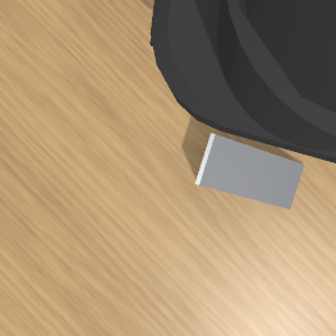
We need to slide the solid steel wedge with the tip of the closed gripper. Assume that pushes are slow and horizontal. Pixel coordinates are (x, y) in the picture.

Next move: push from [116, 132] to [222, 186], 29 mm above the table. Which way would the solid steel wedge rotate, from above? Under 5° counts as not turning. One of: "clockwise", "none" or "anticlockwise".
anticlockwise
